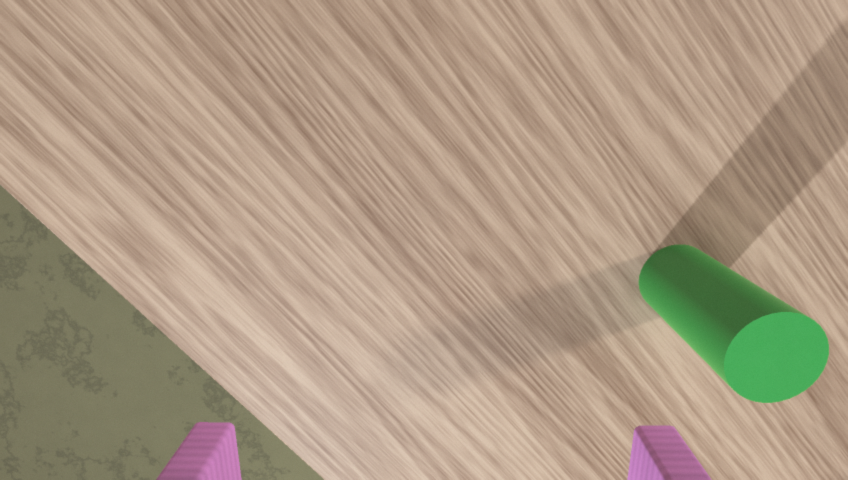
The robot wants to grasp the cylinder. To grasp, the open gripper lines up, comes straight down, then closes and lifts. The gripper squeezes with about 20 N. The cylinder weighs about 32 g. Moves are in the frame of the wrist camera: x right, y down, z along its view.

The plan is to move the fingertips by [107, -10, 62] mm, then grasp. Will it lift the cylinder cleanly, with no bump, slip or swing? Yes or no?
No
